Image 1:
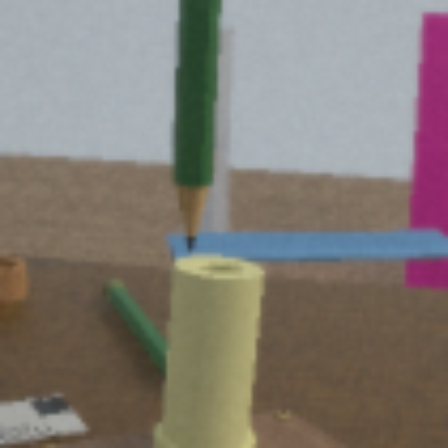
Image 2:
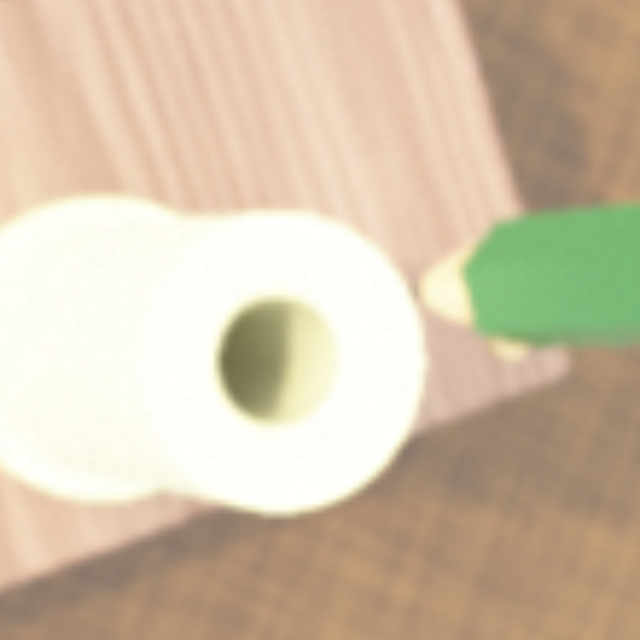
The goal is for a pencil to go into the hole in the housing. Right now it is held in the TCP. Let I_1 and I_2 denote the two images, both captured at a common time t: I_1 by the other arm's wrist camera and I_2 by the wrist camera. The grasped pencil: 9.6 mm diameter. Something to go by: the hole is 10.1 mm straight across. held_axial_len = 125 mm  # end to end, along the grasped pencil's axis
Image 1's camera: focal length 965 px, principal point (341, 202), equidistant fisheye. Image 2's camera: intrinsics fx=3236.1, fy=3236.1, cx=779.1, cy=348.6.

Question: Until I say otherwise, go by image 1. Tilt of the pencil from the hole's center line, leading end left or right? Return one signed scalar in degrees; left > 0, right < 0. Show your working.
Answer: Leading end at (190, 251)
50 mm back along its center line: (198, 41)
If it were straight, that would be at (210, 41)
The difference has a component of 12.0 px left
At about 4.36 px/mm, that's 12.0 / 4.36 = 2.8 mm
Its rear end leans asin(2.8 / 50) = 3° that way, so its leading end points right
Answer: -3
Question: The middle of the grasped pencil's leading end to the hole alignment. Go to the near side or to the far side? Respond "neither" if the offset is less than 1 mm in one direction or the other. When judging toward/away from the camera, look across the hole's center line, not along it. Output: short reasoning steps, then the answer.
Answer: Image 1: leading end at (190, 251), hole at (219, 266)
Image 2: leading end at (414, 291), hole at (283, 361)
Let g be the gap along the axis, d the offset away from image 1's camera, and s the offset to the right in image 1
s ≈ -7.2 mm
In image 1 it looks 3.0 mm out along the axis: 0.97 g + 0.24 d = 3.0
In image 2 it looks -6.0 mm across the axis (down is positive): 0.99 d - 0.14 s = -6.0
Solving: g = 4.8 mm, d = -7.1 mm
Answer: far side
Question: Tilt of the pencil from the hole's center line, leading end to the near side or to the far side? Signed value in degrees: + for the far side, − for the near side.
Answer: 3
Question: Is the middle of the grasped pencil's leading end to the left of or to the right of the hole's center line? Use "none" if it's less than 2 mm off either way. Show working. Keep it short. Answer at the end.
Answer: Leading end at (190, 251), hole at (219, 266)
Gap along the axis ≈ 4.9 mm
Pushed straight in, it lands at (188, 271)
Its miss has a component of 29.9 px left
Scale that way ≈ 4.13 px/mm
Offset = 29.9 / 4.13 = 7.2 mm
Answer: left
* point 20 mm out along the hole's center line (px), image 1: (226, 187)
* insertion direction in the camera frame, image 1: [-0.11, 0.98, 0.16]
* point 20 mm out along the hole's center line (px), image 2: (380, 368)
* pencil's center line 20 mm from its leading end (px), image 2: (538, 282)
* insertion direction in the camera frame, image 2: [-0.47, -0.02, 0.88]
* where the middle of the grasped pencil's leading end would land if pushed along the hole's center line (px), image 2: (390, 291)
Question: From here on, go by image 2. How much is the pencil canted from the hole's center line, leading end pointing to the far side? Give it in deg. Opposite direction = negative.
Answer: -4
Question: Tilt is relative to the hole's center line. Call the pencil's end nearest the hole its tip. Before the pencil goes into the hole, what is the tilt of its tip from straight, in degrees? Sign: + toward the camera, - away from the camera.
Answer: +4°
